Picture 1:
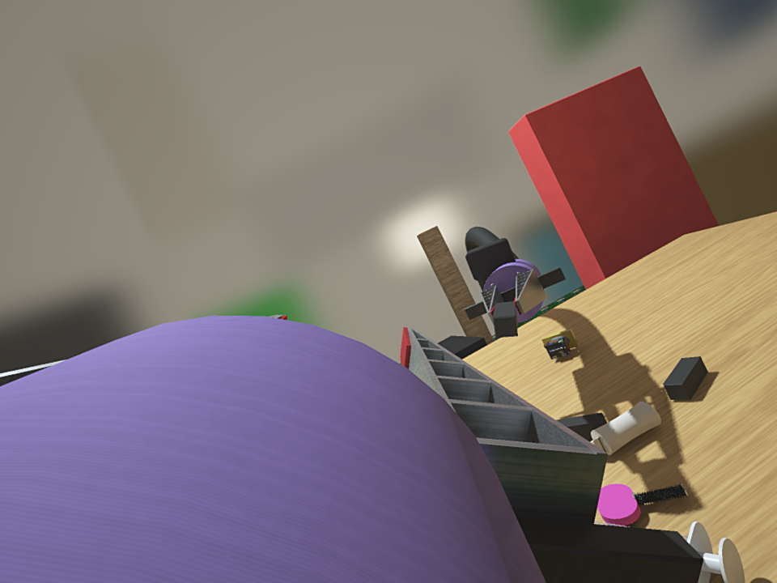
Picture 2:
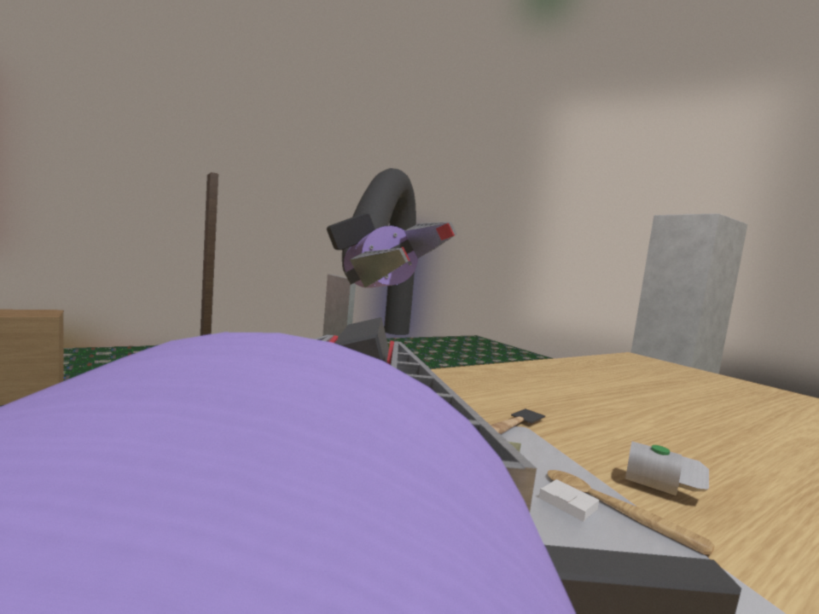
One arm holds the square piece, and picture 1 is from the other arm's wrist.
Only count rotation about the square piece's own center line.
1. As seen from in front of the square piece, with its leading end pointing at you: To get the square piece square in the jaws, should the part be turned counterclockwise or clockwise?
Counterclockwise
